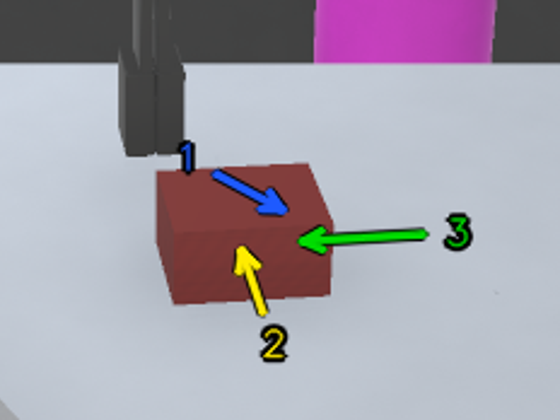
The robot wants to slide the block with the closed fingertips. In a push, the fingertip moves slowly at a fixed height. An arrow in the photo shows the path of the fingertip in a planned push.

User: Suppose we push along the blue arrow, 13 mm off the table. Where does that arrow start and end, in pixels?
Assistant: From (216, 174) to (282, 209)

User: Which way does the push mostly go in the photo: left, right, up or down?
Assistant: right

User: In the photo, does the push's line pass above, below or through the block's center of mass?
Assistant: Above it

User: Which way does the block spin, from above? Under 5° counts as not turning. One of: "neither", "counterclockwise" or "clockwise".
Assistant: clockwise
